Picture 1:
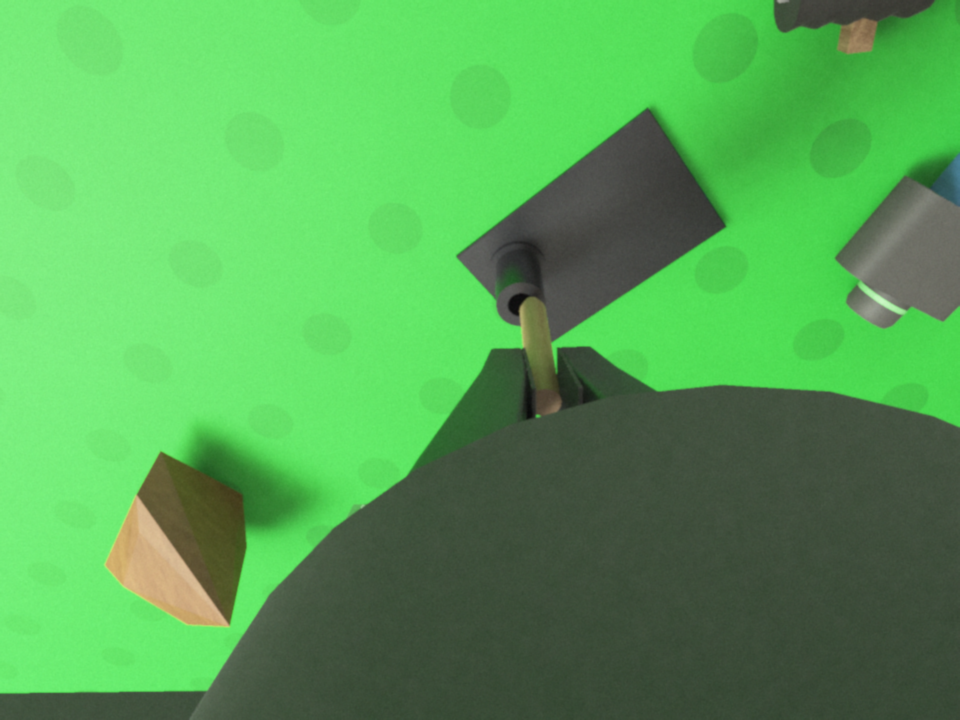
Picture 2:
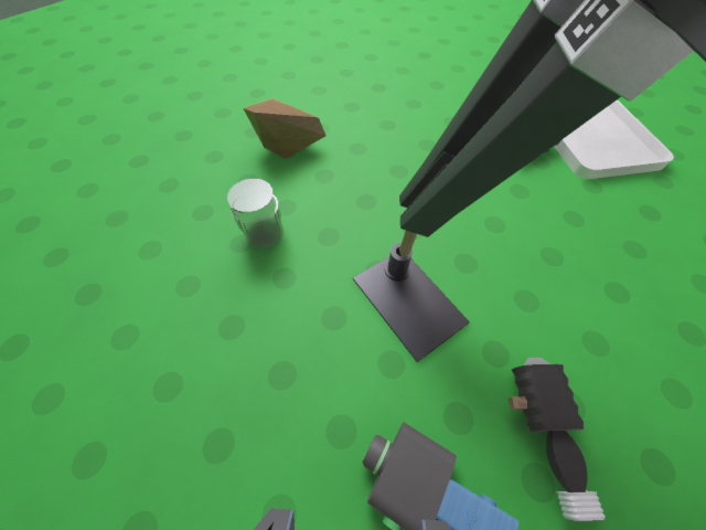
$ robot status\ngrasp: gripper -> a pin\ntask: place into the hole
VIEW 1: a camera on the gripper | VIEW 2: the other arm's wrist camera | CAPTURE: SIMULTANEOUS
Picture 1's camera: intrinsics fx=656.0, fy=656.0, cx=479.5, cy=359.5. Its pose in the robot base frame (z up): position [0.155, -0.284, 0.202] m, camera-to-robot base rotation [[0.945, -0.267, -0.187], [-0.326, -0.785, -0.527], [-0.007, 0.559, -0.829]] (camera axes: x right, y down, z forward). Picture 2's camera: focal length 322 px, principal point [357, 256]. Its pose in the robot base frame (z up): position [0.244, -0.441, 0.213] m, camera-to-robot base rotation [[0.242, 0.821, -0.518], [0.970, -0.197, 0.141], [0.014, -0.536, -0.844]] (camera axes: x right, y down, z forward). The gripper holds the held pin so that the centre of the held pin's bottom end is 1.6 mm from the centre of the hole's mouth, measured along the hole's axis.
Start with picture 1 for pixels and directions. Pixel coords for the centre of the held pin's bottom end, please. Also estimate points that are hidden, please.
[531, 303]
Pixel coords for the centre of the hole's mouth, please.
[521, 305]
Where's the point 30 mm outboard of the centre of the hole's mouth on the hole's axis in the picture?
[526, 360]
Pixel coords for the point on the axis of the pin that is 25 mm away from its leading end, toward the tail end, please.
[537, 345]
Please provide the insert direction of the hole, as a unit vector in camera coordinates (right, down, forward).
[0.01, -0.56, 0.83]
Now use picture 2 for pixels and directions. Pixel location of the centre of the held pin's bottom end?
[403, 254]
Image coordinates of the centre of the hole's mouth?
[401, 251]
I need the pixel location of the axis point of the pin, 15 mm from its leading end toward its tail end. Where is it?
[408, 241]
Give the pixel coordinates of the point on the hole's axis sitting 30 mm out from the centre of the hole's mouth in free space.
[408, 224]
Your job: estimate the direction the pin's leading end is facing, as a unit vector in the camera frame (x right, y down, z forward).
[-0.06, 0.53, 0.84]
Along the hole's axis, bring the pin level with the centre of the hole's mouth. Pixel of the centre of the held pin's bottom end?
[403, 255]
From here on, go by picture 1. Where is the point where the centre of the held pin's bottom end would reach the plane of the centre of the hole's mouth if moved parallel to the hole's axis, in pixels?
[531, 301]
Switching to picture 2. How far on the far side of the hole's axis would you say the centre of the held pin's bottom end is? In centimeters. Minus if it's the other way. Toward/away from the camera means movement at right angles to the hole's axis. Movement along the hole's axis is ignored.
-0.28
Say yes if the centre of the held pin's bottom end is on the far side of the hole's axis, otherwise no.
No
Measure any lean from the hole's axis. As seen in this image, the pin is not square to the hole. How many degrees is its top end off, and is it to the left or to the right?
3 degrees, to the right
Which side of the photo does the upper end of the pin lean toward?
The right.
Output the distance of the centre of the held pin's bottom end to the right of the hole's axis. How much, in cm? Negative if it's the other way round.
0.18
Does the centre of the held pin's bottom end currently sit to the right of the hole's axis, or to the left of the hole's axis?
Right
